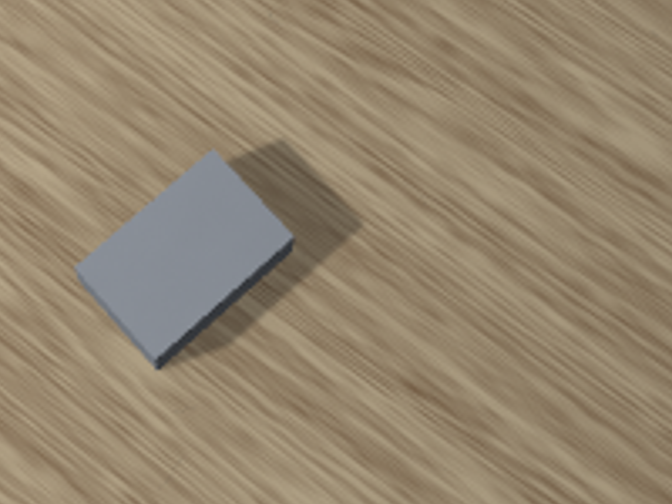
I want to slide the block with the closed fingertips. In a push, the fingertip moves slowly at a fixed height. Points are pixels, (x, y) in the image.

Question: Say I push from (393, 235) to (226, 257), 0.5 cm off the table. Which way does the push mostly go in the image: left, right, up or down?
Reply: left

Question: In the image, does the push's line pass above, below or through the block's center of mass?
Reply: Through it

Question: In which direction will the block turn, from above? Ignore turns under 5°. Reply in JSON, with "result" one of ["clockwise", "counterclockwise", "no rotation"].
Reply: {"result": "no rotation"}
